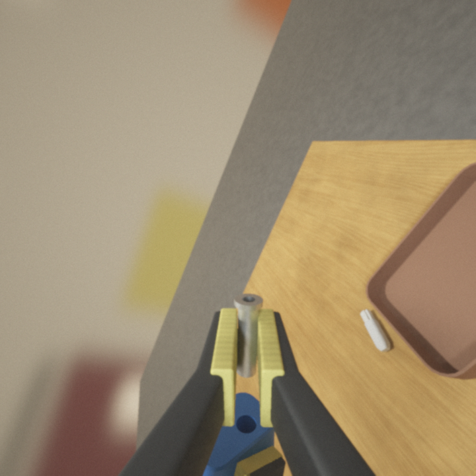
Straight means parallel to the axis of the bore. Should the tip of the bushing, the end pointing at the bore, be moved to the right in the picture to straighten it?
Yes

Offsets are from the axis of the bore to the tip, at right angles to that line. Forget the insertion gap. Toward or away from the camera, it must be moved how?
Away from the camera

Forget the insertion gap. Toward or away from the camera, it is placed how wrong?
Too much toward the camera

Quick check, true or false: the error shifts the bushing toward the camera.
True
